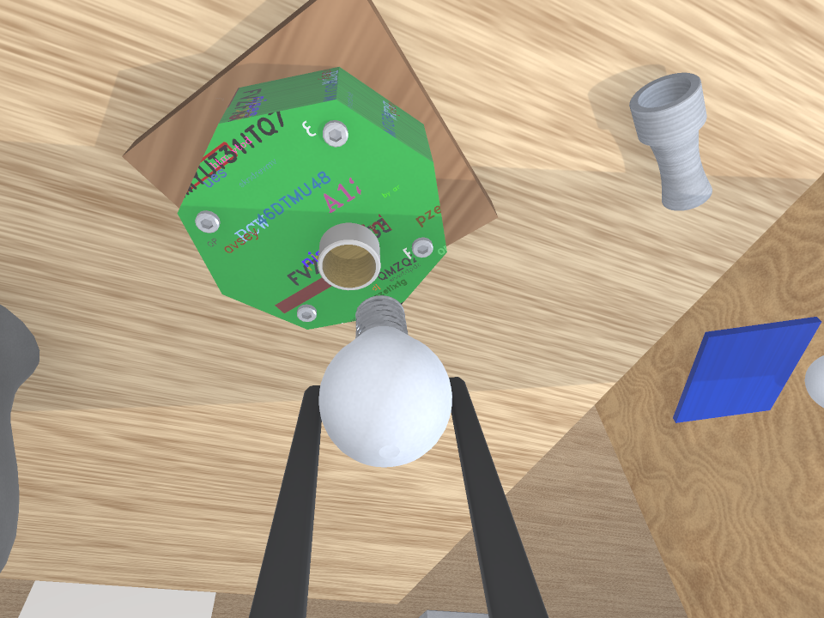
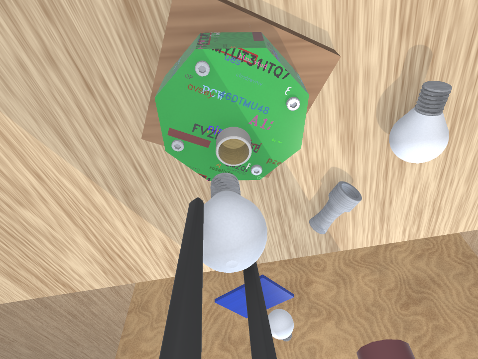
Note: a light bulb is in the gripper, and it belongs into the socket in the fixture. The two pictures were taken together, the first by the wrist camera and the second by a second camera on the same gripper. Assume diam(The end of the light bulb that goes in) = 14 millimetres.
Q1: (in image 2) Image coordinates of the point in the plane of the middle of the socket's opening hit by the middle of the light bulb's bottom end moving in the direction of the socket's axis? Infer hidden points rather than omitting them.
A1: (225, 173)

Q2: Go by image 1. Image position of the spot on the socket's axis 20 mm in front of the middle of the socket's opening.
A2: (348, 315)

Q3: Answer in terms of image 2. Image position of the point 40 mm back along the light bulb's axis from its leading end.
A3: (230, 249)

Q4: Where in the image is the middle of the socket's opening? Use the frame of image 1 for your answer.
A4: (349, 266)

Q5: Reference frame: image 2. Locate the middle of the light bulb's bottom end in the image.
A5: (224, 183)

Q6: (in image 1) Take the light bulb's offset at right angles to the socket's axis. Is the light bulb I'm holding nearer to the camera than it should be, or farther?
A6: It's farther than it should be.

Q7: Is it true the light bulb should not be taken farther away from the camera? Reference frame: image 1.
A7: Yes

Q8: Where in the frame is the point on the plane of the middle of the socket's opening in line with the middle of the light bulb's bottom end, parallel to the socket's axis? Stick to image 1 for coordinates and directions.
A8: (379, 296)

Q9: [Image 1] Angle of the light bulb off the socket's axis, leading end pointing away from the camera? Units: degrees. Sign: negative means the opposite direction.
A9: 5

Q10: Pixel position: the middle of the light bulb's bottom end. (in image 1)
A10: (380, 314)

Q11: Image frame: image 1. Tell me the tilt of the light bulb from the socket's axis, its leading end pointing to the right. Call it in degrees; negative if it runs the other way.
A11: 0

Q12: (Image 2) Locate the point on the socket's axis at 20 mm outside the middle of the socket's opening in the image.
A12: (234, 178)

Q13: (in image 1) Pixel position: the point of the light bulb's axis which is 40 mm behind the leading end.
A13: (387, 426)

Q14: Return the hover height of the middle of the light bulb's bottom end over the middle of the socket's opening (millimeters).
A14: 7.7 mm

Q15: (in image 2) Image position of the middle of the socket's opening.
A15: (233, 152)

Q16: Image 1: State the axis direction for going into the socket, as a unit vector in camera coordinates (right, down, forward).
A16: [-0.08, -0.66, 0.75]

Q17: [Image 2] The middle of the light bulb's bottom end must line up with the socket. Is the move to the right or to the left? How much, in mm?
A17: right, 4.2 mm
